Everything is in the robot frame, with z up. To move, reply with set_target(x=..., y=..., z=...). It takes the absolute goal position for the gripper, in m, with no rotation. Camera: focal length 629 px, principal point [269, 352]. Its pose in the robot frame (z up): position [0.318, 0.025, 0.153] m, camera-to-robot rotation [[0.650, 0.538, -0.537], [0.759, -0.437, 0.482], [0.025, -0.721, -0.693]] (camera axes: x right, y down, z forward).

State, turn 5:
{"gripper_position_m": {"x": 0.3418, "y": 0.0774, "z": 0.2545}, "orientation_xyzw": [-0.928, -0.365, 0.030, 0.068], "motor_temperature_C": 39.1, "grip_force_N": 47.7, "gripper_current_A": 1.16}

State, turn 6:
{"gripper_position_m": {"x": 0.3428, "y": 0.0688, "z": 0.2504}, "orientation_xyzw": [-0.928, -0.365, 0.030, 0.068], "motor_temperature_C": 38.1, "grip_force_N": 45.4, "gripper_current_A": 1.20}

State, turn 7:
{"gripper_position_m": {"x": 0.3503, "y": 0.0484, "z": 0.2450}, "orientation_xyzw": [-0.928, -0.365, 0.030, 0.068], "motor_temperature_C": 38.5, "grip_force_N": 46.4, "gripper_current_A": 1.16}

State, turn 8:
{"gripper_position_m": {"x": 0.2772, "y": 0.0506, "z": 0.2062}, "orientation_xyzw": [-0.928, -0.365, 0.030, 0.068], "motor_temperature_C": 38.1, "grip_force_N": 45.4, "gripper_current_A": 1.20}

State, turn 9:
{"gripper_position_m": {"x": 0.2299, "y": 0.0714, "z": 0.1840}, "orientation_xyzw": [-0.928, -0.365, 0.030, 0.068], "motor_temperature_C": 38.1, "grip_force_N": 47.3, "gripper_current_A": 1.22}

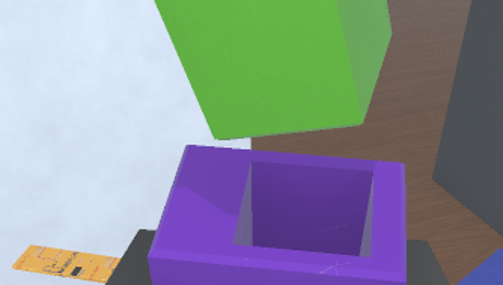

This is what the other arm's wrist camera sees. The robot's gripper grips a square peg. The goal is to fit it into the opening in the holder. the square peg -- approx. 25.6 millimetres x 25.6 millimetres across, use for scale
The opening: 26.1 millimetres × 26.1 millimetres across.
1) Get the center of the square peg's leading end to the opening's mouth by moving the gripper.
set_target(x=0.2293, y=0.0742, z=0.1606)
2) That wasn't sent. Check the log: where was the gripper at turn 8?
{"x": 0.2772, "y": 0.0506, "z": 0.2062}
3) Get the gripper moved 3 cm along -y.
set_target(x=0.2299, y=0.0414, z=0.1840)
